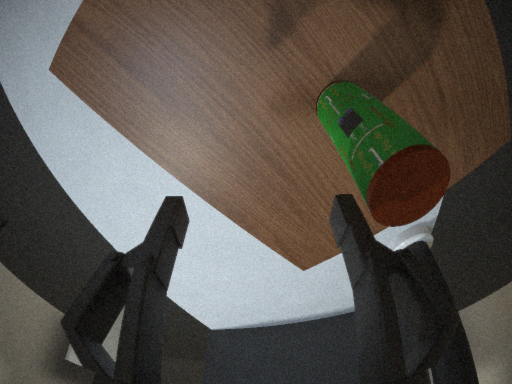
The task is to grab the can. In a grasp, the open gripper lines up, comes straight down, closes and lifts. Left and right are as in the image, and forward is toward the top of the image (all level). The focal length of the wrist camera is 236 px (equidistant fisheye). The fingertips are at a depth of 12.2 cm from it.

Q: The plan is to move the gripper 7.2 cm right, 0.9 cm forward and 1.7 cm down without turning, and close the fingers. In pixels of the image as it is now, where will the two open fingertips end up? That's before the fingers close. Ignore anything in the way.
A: [316, 176] and [424, 177]

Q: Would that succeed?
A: Yes.

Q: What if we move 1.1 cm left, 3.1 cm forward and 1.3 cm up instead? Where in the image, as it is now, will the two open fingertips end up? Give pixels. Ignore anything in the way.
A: [142, 175] and [328, 172]

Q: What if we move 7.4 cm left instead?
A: [82, 205] and [193, 207]

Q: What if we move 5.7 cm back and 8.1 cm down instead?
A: [216, 194] and [299, 193]

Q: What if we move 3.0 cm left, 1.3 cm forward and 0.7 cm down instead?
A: [134, 182] and [276, 179]
